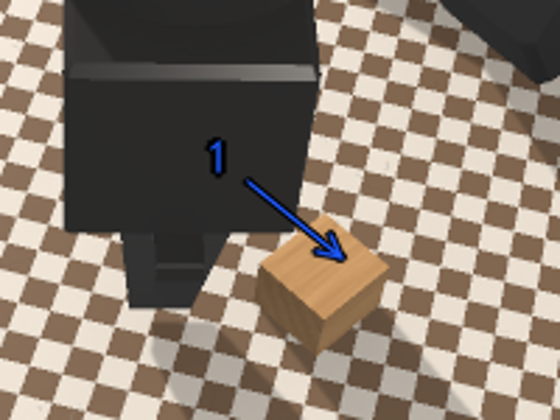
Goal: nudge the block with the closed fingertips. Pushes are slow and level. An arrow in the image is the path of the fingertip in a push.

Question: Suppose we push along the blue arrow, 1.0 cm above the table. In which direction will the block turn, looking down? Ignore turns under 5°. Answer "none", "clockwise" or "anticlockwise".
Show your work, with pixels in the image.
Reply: The push goes from [247, 181] to [340, 257].
In the image, it goes mostly right.
The center of mass is at [320, 284].
The push's line passes above the center of mass.
Pushing right, above the center of mass, turns it clockwise.
Answer: clockwise
